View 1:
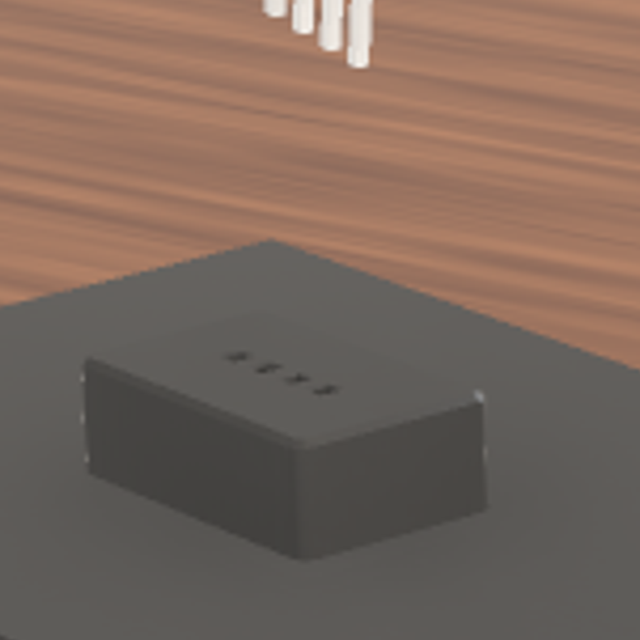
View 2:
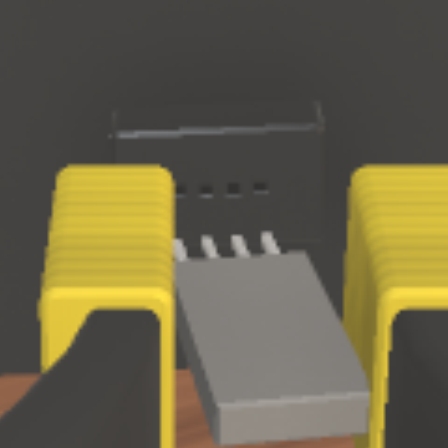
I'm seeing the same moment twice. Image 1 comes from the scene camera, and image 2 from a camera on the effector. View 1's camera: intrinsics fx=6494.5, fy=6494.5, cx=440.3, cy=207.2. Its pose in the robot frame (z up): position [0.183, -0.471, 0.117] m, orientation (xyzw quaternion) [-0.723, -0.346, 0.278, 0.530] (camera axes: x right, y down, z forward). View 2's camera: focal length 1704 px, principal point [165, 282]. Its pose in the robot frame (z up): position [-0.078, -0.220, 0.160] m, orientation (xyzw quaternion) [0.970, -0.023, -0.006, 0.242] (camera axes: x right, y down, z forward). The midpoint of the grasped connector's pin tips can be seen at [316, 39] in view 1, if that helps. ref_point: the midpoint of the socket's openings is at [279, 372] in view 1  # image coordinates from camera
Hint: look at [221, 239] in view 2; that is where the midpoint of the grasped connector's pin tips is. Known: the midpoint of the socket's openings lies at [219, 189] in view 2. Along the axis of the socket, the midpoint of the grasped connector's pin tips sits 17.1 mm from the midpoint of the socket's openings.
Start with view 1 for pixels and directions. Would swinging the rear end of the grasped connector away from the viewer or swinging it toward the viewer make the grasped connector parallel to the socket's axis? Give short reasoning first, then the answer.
If it were straight, the grasped connector would be seen about 75° from end-on
It's seen about 68° from end-on
Its rear end leans 75 - 68 = 7° toward the viewer, so its tip points away from the viewer
Final answer: Away
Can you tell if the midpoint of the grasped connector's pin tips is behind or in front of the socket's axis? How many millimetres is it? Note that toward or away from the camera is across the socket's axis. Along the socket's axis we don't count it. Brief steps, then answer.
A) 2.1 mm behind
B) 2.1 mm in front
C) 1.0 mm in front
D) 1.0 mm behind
View 1: tip at [316, 39], socket at [279, 372]
View 2: tip at [221, 239], socket at [219, 189]
Let g be the gap along the axis, d the offset away from view 1's camera, and s the offset to the right in view 1
s ≈ 2.6 mm
In view 1 it looks 16.9 mm out along the axis: 0.95 g + 0.31 d = 16.9
In view 2 it looks -0.1 mm across the axis (right is positive): -0.8 d + 0.6 s = -0.1
Solving: g = 17.1 mm, d = 2.1 mm
Final answer: A
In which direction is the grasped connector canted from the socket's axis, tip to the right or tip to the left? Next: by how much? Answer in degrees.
5° left
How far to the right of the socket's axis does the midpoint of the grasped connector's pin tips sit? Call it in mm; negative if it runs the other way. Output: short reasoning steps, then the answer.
Tip at [316, 39], socket at [279, 372]
Gap along the axis ≈ 17.1 mm
Pushed straight in, it lands at [329, 358]
Its miss has a component of 50.3 px to the right
Scale that way ≈ 19.43 px/mm
Offset = 50.3 / 19.43 = 2.6 mm
Final answer: 2.6
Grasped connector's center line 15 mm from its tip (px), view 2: [257, 327]
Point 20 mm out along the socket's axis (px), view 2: [226, 291]
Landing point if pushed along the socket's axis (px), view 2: [215, 157]
